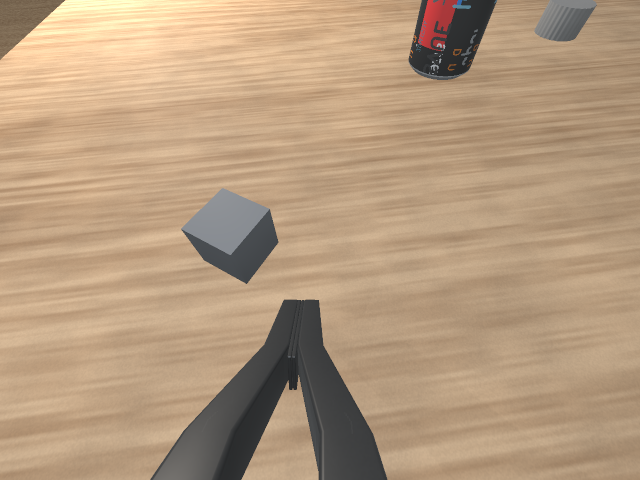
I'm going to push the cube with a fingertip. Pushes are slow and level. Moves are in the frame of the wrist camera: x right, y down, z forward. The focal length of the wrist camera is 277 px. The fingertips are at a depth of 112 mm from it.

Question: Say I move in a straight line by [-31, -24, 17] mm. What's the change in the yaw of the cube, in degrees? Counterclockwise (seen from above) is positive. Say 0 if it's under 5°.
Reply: -25
